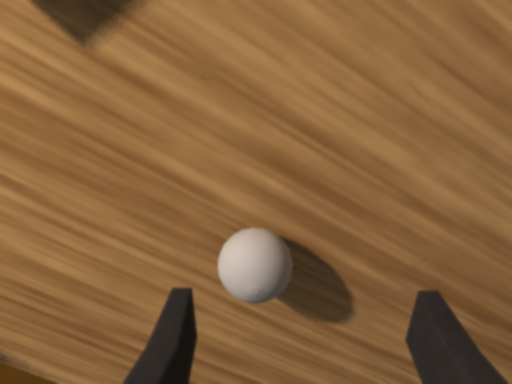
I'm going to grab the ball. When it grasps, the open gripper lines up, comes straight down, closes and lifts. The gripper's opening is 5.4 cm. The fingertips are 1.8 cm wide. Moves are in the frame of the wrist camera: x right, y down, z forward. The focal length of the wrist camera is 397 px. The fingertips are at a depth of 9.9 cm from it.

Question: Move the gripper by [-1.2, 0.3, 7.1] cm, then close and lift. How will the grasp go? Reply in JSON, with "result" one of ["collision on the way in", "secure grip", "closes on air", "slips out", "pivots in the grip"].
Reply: {"result": "secure grip"}

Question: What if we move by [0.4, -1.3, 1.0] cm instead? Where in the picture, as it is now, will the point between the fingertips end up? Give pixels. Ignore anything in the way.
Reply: [311, 255]

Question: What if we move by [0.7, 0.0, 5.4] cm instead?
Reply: [304, 272]

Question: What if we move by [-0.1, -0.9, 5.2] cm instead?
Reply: [282, 250]

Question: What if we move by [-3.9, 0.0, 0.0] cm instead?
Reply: [146, 315]

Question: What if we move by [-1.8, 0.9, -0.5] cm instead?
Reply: [227, 359]

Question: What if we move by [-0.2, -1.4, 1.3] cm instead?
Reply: [290, 253]

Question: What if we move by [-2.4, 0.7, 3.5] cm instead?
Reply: [218, 304]
